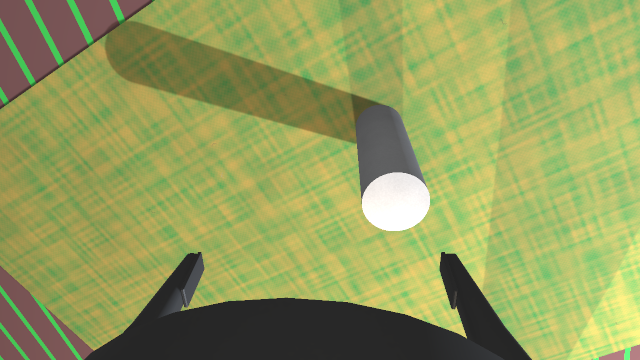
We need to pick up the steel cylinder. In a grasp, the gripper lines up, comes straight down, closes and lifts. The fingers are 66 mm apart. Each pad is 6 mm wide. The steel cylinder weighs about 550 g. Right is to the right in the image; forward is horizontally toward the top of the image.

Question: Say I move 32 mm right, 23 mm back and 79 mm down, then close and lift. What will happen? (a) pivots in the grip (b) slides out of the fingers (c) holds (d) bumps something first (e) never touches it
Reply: c

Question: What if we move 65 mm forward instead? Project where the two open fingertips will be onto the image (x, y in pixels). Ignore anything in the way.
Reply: (166, 17) and (479, 8)

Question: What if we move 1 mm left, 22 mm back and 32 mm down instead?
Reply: (233, 255) and (413, 256)

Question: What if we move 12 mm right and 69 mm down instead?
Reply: (276, 160) and (434, 158)

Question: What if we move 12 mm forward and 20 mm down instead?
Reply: (216, 189) and (431, 188)

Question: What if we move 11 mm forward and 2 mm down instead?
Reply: (200, 221) and (443, 220)

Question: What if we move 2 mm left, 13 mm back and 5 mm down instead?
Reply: (205, 284) and (423, 285)
